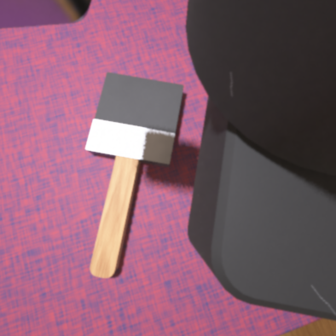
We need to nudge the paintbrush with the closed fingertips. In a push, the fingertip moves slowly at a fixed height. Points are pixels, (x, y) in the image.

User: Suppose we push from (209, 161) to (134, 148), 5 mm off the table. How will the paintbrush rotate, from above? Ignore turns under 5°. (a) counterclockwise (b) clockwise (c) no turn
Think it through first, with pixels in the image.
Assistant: In the image, it goes mostly left.
The center of mass is at (131, 146).
The push's line passes through the center of mass.
Pushing left, through the center of mass, slides it with almost no turn.
Answer: c
